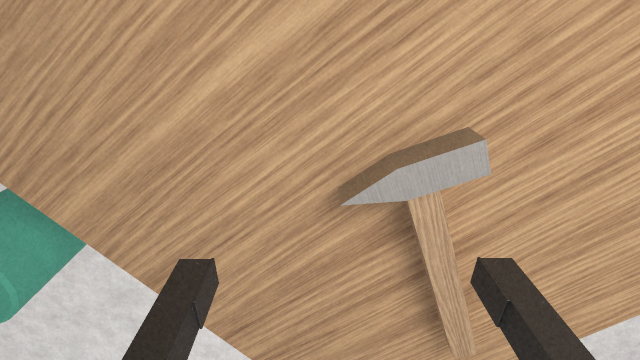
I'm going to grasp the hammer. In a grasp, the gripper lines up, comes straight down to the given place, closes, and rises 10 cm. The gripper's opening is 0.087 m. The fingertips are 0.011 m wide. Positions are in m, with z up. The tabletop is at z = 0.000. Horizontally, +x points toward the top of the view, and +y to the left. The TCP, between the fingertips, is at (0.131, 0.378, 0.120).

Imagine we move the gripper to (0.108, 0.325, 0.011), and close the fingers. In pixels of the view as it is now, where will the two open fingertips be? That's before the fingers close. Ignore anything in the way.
(344, 181) and (470, 181)

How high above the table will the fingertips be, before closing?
0.011 m

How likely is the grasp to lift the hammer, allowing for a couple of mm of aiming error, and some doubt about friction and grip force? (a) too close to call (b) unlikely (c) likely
a

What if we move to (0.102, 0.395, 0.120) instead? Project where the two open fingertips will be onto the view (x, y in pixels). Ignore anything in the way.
(183, 328) and (412, 327)

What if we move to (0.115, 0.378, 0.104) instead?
(234, 270) and (446, 270)
